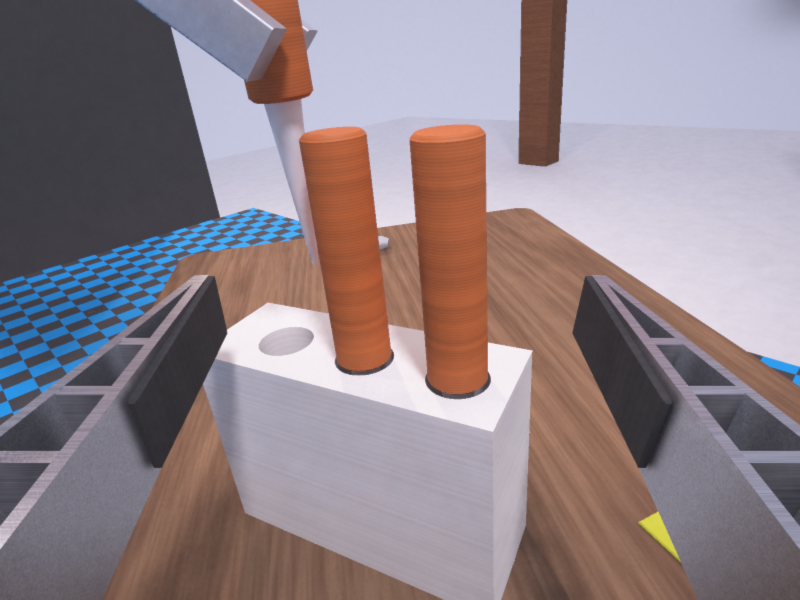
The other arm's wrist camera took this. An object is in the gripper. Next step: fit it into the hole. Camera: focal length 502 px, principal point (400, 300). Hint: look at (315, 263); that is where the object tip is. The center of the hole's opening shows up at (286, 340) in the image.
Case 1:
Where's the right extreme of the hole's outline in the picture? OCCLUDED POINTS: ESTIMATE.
(313, 335)
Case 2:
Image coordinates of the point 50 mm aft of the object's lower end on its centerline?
(275, 65)
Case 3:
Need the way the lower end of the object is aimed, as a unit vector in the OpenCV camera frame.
[0.10, 0.86, 0.51]
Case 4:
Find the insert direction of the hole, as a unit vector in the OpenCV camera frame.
[0.09, 0.89, 0.45]
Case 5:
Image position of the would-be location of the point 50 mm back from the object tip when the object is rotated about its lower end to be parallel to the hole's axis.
(280, 64)
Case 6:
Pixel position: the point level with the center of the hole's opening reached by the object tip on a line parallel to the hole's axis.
(328, 337)
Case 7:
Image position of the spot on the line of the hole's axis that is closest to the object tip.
(269, 266)
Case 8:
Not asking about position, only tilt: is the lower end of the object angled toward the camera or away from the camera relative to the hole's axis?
Away
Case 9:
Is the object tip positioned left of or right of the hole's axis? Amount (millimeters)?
Right, 12 mm
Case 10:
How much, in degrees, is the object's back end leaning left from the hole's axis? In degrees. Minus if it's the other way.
1
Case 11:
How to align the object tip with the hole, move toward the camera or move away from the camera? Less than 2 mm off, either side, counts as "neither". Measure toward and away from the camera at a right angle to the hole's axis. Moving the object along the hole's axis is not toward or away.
Away
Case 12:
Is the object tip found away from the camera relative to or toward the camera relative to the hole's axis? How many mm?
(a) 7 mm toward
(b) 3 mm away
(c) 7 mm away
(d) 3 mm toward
d
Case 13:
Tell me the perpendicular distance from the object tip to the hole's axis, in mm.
13 mm
